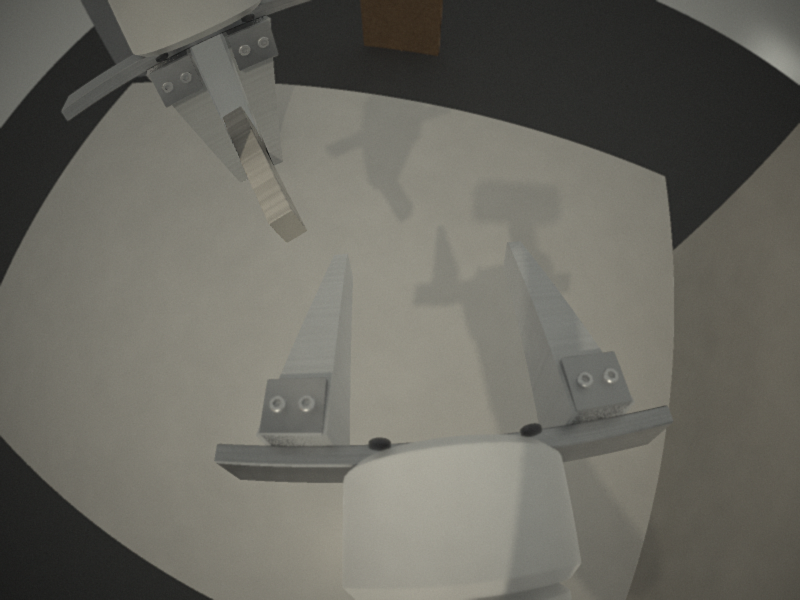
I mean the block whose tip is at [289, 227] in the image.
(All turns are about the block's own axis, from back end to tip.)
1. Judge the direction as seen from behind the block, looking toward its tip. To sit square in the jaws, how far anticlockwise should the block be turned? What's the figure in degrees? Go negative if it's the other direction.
8
